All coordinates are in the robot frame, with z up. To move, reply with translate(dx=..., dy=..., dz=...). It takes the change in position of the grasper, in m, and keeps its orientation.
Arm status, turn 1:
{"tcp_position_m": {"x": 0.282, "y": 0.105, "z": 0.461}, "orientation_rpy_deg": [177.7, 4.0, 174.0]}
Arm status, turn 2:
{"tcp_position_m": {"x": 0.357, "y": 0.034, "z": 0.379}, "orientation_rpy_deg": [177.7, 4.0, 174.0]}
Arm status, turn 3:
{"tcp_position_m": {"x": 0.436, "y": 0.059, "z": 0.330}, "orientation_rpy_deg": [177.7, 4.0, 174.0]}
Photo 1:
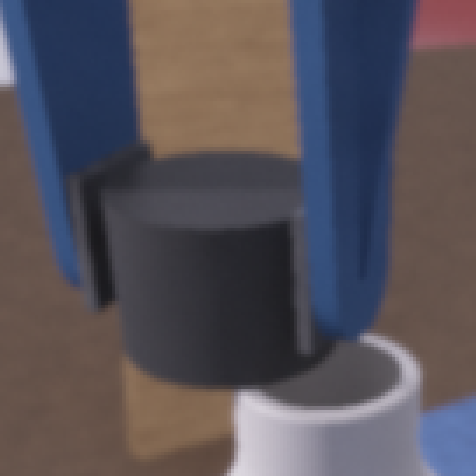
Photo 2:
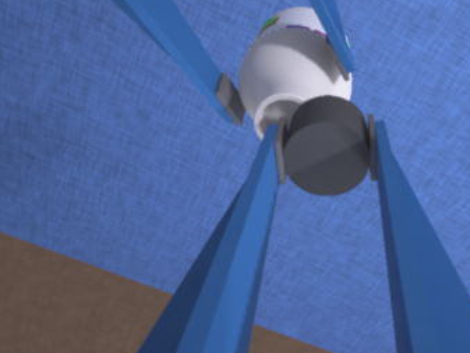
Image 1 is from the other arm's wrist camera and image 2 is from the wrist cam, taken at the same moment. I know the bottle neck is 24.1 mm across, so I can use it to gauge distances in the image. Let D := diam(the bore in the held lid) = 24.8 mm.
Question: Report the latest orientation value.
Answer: [177.7, 4.0, 174.0]

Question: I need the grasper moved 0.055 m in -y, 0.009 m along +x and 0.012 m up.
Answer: translate(dx=0.009, dy=-0.055, dz=0.012)
